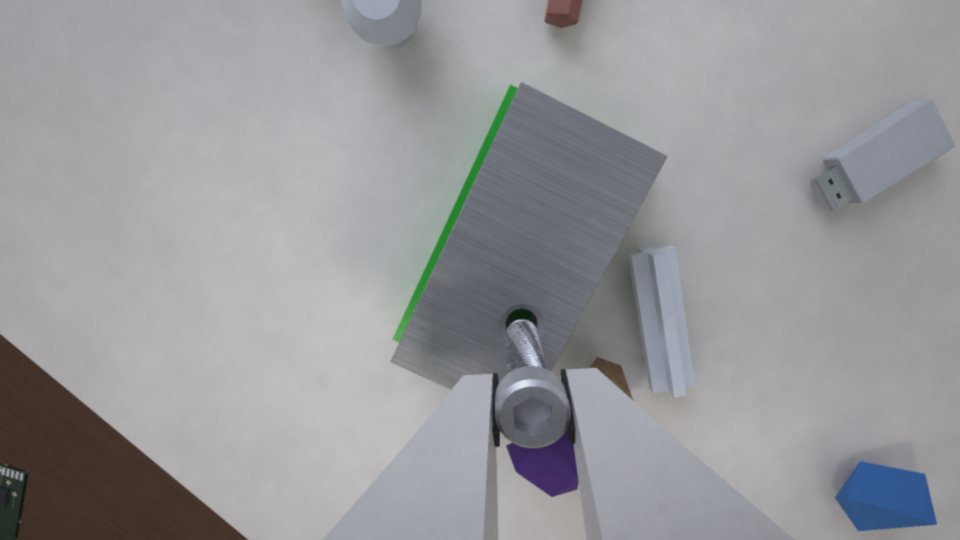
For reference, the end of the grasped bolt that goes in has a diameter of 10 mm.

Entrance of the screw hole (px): [522, 326]
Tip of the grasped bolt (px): [522, 334]
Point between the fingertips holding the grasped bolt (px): [529, 378]
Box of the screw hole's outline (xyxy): [505, 310, 538, 341]
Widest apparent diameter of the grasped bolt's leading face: 31 px
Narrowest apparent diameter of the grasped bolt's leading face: 29 px
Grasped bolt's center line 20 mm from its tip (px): [525, 361]
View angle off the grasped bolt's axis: 21 degrees
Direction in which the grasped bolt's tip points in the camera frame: [0.04, -0.21, 0.98]
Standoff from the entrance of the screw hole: 6.3 mm
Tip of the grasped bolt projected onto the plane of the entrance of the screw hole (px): [520, 327]
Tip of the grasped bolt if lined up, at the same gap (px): [523, 332]
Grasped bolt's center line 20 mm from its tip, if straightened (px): [527, 358]
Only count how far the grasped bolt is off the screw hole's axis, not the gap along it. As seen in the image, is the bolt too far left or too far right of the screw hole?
Too far left
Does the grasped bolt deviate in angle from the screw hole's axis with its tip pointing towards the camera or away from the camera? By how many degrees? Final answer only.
2 degrees towards
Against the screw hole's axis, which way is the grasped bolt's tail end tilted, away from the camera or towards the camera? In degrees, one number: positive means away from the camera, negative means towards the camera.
+2
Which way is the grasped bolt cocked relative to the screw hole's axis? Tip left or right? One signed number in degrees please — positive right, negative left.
+2
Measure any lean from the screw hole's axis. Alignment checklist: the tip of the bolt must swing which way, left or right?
left
